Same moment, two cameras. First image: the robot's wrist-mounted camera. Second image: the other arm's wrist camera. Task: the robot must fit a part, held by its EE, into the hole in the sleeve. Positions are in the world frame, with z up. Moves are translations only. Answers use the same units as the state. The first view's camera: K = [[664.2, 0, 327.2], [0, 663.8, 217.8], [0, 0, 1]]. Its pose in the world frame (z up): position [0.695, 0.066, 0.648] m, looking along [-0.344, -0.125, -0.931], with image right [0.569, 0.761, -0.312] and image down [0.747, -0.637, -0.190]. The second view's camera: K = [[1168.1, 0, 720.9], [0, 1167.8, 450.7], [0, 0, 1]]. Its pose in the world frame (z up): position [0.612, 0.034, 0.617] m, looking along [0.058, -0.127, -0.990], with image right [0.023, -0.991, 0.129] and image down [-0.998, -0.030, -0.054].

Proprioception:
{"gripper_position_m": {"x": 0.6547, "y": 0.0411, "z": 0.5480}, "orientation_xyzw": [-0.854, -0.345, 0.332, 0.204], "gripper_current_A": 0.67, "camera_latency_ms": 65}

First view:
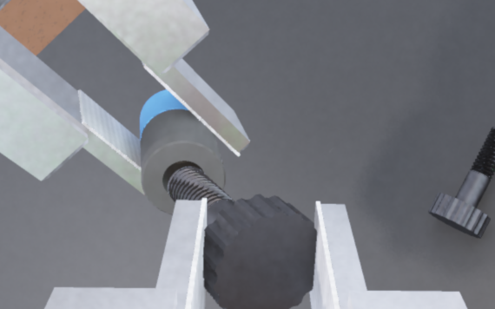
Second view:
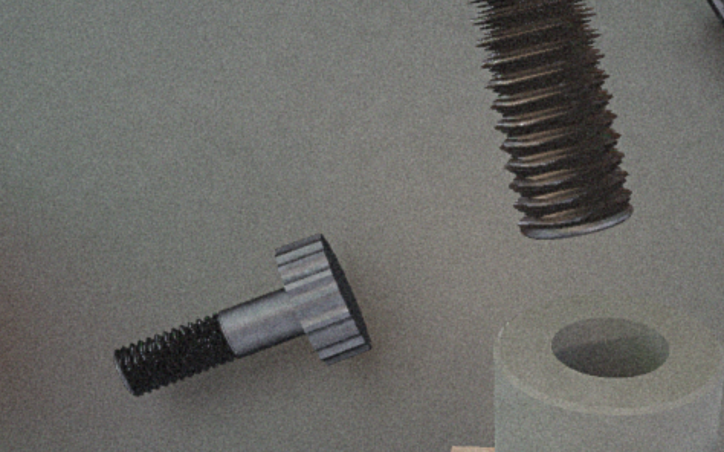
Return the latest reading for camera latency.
65 ms
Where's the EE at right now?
{"x": 0.6547, "y": 0.0411, "z": 0.5480}
